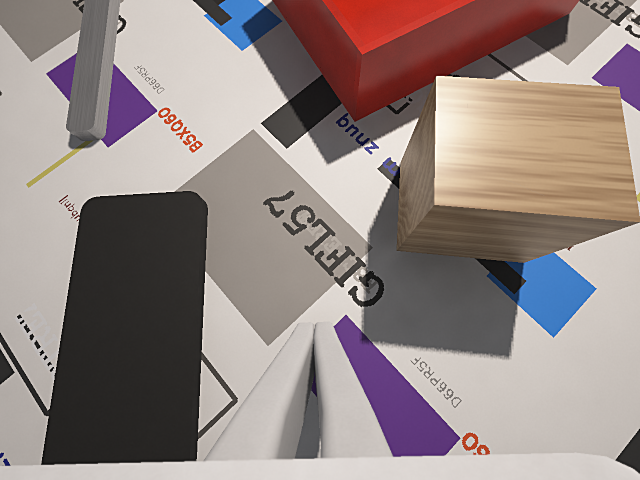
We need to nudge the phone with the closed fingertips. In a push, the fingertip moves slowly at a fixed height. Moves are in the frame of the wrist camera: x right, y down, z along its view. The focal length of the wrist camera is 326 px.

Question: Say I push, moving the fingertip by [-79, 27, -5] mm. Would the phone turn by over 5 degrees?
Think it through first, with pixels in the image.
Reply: The push goes from [315, 342] to [148, 402].
In the image, it goes mostly left.
The center of mass is at [134, 324].
The push's line passes below the center of mass.
Pushing left, below the center of mass, turns it clockwise.
Answer: Yes.

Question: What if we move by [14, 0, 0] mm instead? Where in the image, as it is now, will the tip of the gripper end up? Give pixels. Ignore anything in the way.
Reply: [343, 342]

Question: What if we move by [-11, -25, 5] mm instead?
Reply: [294, 290]
